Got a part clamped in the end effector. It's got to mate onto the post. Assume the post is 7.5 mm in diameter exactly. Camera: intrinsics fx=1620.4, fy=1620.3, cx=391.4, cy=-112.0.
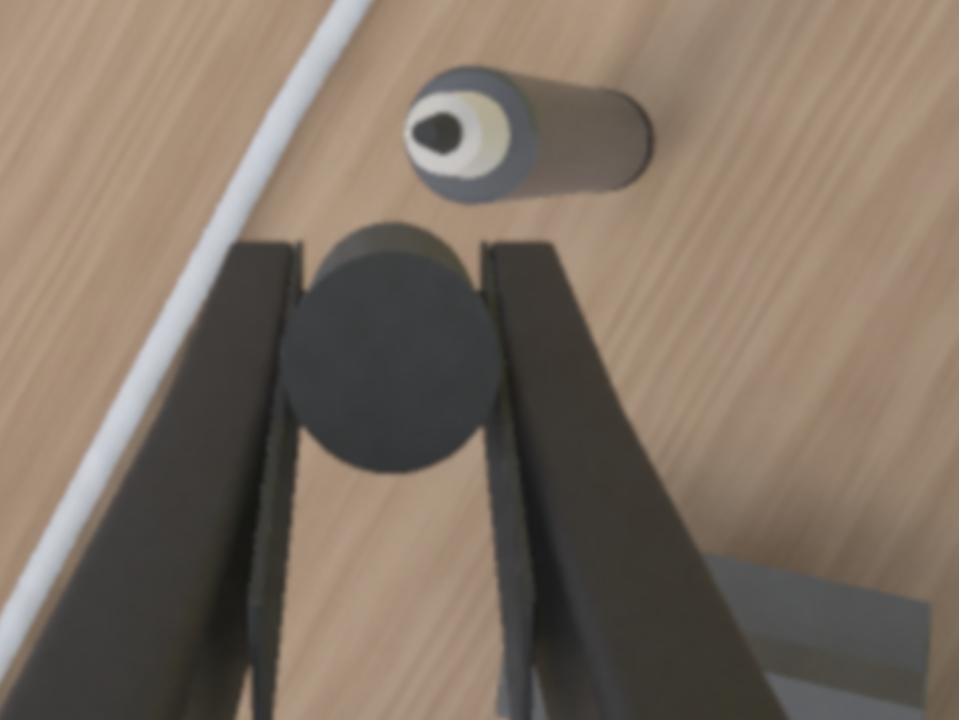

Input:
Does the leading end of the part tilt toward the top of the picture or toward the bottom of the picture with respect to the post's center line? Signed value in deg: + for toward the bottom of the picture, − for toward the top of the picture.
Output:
-3
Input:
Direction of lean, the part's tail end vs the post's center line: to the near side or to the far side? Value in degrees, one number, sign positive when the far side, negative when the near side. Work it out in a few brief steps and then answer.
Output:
Leading end at (391, 305)
20 mm back along its center line: (391, 340)
If it were straight, that would be at (294, 333)
The difference has a component of 90.1 px to the near side
At about 14.71 px/mm, that's 90.1 / 14.71 = 6.1 mm
Its tail end leans asin(6.1 / 20) = 18° that way, so its leading end points to the far side
Answer: -18
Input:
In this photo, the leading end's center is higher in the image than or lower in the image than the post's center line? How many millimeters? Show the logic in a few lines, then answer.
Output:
Leading end at (391, 305), post at (423, 132)
Gap along the axis ≈ 8.1 mm
Pushed straight on, it lands at (423, 296)
Its miss has a component of 162.9 px toward the bottom of the picture
Scale that way ≈ 12.58 px/mm
Offset = 162.9 / 12.58 = 12.9 mm
Answer: 12.9 mm lower
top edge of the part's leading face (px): (382, 221)
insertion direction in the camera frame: [0.31, 0.15, 0.94]
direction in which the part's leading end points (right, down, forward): [0.00, 0.14, 0.99]
